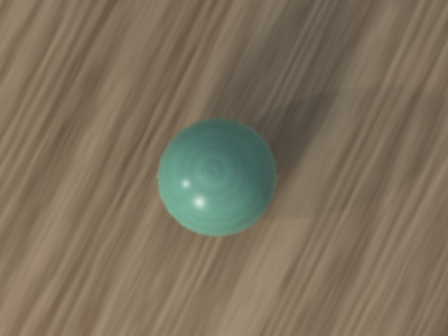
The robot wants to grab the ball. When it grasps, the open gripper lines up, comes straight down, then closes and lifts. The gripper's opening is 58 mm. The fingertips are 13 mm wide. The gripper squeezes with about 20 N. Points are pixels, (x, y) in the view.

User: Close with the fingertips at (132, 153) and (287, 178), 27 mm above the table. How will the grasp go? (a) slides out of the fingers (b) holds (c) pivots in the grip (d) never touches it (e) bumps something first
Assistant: b
